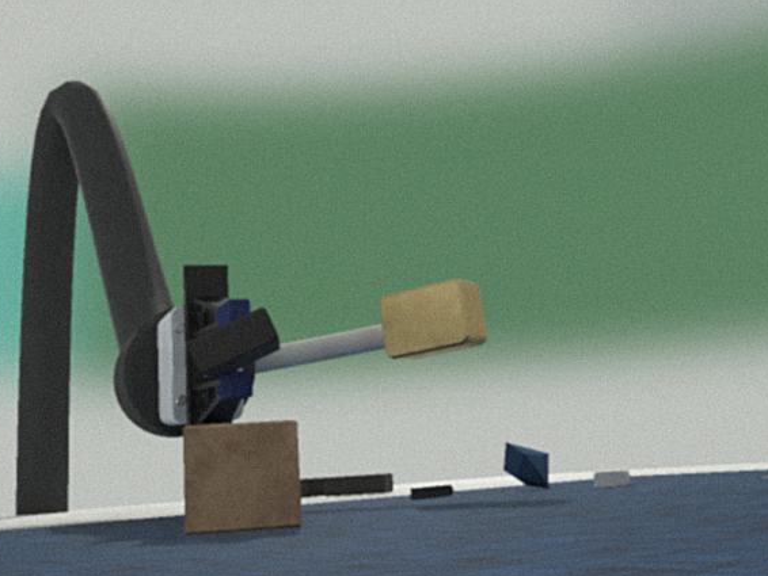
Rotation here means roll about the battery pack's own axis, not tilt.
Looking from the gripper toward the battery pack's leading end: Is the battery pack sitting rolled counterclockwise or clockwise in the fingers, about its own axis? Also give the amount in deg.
clockwise, 22 degrees

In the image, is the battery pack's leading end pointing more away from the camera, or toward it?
toward

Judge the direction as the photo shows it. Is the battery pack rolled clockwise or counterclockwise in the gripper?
counterclockwise

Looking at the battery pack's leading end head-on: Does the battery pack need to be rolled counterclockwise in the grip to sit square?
no

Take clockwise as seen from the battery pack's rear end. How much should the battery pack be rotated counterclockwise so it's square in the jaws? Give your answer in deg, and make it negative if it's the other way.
22
